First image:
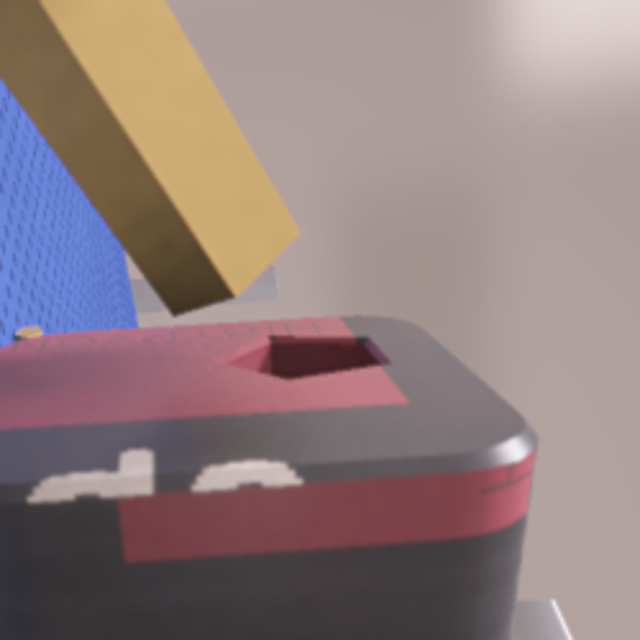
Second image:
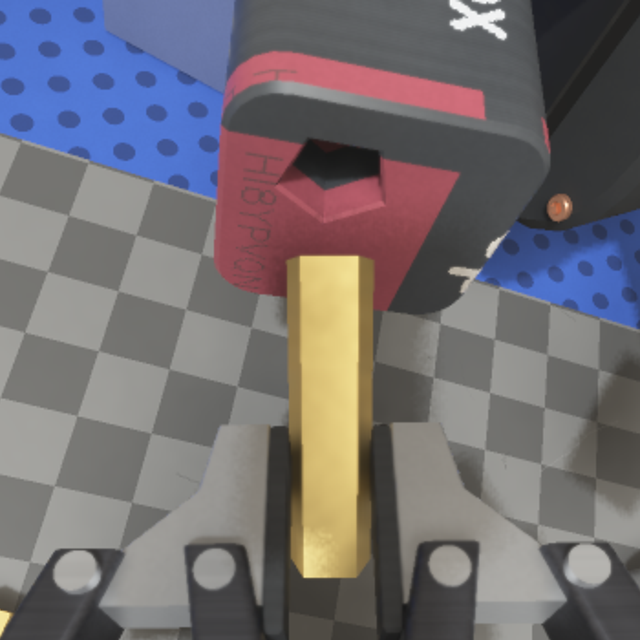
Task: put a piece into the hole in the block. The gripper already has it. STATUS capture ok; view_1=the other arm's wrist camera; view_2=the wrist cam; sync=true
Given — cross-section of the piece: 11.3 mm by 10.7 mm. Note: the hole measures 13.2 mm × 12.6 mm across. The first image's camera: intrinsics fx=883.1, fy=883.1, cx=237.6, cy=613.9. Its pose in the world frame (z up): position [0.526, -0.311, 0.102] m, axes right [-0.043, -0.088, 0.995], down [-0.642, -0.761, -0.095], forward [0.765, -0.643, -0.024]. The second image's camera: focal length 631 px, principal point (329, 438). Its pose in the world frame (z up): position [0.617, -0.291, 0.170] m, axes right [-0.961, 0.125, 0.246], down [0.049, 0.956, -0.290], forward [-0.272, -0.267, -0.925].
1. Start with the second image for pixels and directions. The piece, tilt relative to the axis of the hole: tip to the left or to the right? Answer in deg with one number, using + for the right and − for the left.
-2
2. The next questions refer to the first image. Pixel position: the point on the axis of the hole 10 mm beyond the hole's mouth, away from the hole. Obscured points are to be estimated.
(305, 219)
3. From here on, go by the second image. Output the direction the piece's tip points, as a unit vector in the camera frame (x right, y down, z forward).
[0.00, -0.98, -0.20]
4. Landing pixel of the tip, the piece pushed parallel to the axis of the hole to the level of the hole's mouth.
(331, 214)
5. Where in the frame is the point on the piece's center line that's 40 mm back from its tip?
(330, 557)
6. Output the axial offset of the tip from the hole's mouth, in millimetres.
7.0 mm
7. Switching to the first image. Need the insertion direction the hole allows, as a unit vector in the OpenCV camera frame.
[0.04, 0.86, 0.51]
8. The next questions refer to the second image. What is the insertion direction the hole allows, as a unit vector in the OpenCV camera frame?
[0.03, -0.93, 0.36]
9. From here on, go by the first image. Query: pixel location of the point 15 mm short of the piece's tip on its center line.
(109, 76)
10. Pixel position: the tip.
(234, 267)
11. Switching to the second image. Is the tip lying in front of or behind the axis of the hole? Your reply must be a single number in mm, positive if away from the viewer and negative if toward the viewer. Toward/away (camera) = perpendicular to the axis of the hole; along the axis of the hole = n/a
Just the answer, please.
5.5
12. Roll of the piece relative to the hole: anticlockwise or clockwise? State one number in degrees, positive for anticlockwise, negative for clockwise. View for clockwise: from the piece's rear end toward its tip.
12
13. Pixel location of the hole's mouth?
(334, 183)
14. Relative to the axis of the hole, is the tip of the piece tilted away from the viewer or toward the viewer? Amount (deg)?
Toward, 33°
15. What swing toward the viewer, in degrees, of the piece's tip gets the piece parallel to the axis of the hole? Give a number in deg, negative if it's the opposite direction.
-33
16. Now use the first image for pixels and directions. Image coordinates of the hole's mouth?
(305, 354)
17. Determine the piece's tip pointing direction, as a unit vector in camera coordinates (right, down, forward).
[0.55, 0.62, 0.56]
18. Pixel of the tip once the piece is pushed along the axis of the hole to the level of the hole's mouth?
(238, 360)
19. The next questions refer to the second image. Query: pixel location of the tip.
(329, 259)
